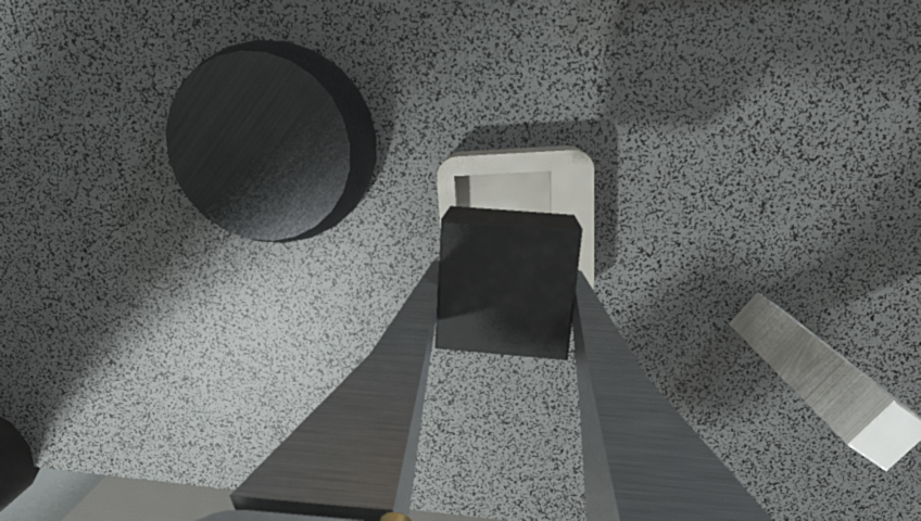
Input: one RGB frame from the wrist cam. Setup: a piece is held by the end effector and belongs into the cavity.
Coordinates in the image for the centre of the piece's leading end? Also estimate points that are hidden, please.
(507, 269)

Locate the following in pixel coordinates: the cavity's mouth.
(504, 220)

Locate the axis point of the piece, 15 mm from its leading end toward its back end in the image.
(506, 282)

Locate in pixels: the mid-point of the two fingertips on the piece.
(506, 271)

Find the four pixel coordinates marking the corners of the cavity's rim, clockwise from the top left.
(453, 176), (550, 170), (552, 263), (459, 267)

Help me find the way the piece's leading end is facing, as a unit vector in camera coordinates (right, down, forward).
[0.09, -0.25, 0.97]

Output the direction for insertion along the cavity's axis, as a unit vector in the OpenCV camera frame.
[0.06, -0.29, 0.95]

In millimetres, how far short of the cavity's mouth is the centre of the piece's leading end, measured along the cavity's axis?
Can't tell exactly when looking along the axis: probably 61 to 87 mm. A side view would help.

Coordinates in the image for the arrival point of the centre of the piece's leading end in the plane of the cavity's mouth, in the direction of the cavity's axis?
(504, 218)

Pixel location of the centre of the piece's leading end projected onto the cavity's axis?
(506, 272)

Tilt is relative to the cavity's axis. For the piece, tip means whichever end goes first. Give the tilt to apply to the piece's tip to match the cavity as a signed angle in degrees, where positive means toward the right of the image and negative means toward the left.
-2°

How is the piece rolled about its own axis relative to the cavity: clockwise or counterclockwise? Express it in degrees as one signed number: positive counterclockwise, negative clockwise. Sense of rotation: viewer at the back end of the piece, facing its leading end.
-7

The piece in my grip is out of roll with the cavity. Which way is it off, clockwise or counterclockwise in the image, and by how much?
Clockwise, by 7°.

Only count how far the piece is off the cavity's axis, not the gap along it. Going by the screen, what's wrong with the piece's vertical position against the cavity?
It's high

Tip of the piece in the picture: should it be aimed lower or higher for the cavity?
higher

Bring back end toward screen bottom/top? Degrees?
Toward screen bottom, 3°
